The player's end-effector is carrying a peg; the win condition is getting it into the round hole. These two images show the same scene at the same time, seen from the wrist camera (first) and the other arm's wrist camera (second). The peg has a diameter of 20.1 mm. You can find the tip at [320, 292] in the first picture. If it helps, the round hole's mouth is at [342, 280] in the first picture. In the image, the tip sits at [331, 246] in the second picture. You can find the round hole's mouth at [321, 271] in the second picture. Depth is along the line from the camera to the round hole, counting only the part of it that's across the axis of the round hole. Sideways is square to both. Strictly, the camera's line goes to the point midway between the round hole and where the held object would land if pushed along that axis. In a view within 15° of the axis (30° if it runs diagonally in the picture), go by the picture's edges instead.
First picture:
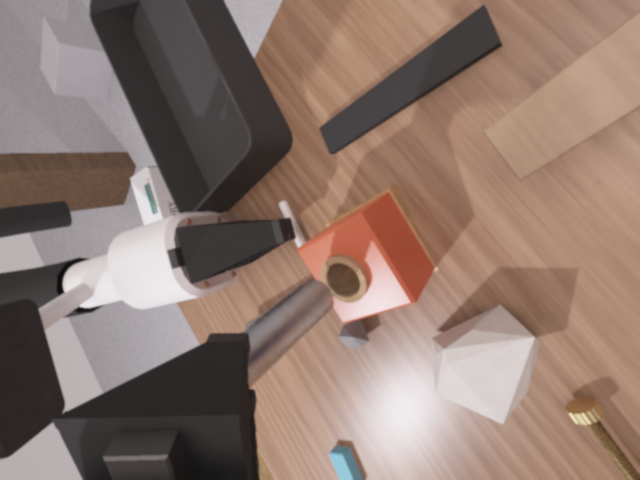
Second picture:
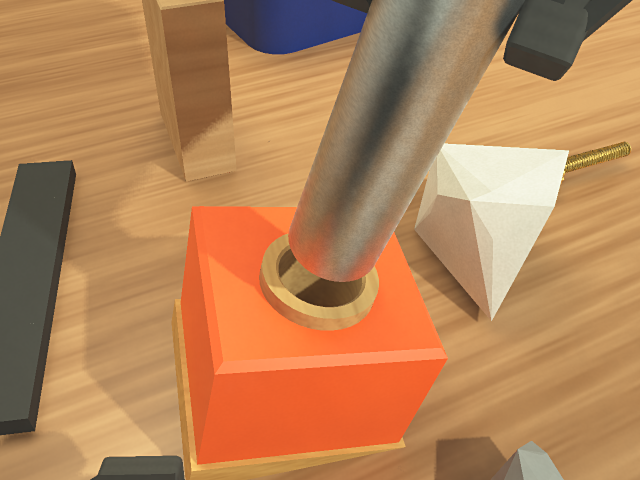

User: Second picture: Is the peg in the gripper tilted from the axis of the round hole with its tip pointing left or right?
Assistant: left
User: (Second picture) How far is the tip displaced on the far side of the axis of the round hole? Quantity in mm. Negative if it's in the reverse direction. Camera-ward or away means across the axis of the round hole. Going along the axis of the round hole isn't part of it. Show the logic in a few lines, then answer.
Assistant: The second picture: tip at [331, 246], round hole at [321, 271]
The first picture: tip at [320, 292], round hole at [342, 280]
Let g be the gap along the axis, d the offset away from the second picture's camera, and s the offset to the right in the second picture
s ≈ 0.5 mm
In the second picture it looks 5.8 mm out along the axis: 0.71 g + 0.71 d = 5.8
In the first picture it looks 12.7 mm out along the axis: 0.67 g - 0.53 d + 0.52 s = 12.7
Solving: g = 14.0 mm, d = -5.8 mm
Answer: -5.8
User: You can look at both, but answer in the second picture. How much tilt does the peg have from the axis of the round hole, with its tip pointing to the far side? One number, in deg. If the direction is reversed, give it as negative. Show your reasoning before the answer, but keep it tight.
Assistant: Tip at [331, 246]
50 mm back along its center line: [414, 67]
If it were straight, that would be at [399, 36]
The difference has a component of 20.2 px to the near side
At about 2.7 px/mm, that's 20.2 / 2.7 = 7.5 mm
Its rear end leans asin(7.5 / 50) = 9° that way, so its tip points to the far side
Answer: 9
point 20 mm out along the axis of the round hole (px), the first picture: [324, 299]
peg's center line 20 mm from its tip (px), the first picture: [295, 315]
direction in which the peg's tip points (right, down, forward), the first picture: [0.62, -0.44, 0.65]
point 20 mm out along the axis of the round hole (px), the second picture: [341, 209]
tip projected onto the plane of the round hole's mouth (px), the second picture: [317, 289]
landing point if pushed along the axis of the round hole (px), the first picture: [333, 280]
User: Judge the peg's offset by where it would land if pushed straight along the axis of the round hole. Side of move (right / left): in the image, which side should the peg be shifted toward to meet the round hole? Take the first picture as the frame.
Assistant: Right
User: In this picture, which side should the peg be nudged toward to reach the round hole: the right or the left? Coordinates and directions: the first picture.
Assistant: It should be nudged toward the right.
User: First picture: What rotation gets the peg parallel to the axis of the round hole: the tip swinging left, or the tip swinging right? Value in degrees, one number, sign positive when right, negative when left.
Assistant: -3
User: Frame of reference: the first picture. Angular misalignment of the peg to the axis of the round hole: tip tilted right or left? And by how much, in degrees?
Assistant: right, 3°
